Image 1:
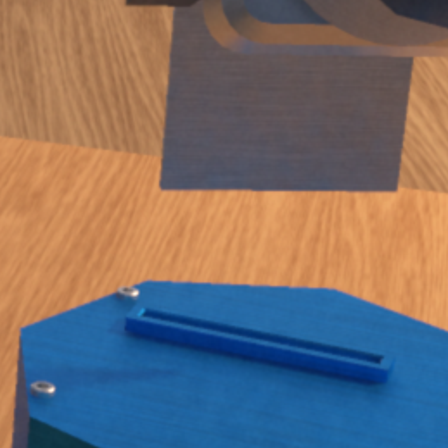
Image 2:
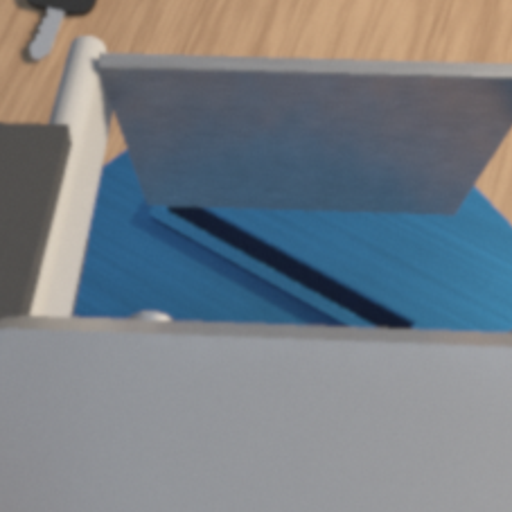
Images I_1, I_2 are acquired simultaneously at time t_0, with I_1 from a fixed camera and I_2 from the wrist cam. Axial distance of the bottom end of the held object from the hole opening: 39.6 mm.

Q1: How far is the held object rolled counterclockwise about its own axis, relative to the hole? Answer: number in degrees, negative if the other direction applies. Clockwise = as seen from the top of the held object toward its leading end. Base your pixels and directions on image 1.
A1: 27
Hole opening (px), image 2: (285, 264)
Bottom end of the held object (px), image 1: (278, 189)
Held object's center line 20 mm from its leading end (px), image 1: (286, 115)
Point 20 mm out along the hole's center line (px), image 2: (289, 243)
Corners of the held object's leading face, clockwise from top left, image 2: (150, 194), (452, 203), (452, 215), (149, 205)
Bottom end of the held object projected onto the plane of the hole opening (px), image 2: (291, 251)
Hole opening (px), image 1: (259, 335)
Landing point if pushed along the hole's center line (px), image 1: (262, 330)
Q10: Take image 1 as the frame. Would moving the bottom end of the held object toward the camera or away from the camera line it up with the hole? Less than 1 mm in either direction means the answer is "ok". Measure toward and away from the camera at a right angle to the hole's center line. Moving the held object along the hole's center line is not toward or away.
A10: Toward
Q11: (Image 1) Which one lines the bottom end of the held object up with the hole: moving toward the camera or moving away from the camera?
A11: Toward
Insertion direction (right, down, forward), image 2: [0.01, 0.45, 0.89]
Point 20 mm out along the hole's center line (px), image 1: (267, 264)
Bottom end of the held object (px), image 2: (300, 204)
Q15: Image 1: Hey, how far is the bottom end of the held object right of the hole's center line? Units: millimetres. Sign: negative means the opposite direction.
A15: 0.6
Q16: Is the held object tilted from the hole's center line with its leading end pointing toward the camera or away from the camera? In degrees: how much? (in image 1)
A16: 0°
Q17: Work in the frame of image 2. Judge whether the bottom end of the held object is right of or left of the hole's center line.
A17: Right
